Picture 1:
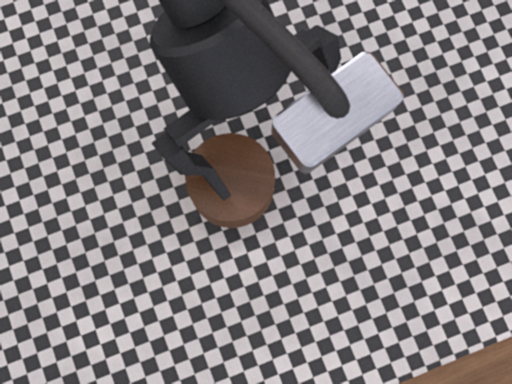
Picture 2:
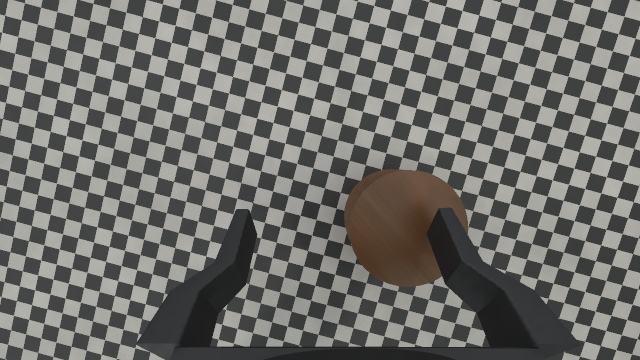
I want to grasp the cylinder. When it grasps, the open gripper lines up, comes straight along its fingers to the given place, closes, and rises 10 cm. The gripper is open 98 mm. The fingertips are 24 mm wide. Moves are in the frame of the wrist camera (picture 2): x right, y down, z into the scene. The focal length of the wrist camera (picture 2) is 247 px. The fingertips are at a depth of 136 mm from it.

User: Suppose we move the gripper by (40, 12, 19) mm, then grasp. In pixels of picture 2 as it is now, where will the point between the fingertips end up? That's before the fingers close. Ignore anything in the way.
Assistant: (403, 237)

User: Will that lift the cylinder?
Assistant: Yes.
